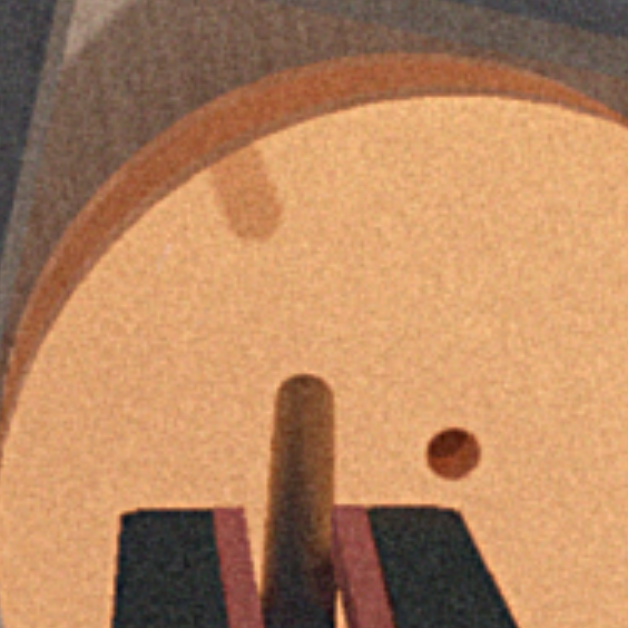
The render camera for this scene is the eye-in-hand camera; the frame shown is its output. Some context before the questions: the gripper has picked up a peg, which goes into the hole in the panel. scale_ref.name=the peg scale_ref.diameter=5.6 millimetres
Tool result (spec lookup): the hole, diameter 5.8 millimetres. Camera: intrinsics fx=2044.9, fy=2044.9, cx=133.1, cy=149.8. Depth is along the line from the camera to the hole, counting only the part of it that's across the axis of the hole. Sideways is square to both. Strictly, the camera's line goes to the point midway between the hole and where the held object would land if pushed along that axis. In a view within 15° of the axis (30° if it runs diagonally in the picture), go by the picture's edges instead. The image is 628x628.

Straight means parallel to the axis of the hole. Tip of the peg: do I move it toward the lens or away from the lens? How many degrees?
Toward the lens, 4°

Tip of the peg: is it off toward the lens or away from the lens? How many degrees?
Away from the lens, 4°

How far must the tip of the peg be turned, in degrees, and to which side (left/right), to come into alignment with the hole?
7 degrees, left

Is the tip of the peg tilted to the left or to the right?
The tip is tilted to the right.

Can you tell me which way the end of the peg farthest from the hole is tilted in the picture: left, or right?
Left

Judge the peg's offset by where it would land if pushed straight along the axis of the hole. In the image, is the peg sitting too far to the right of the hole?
No

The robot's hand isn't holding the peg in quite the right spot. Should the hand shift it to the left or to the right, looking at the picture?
It should shift it to the right.

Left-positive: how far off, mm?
11 mm

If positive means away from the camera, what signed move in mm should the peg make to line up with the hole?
+21 mm

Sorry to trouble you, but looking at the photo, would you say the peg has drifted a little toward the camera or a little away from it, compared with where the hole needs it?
toward

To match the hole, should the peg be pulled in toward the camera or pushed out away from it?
Pushed out
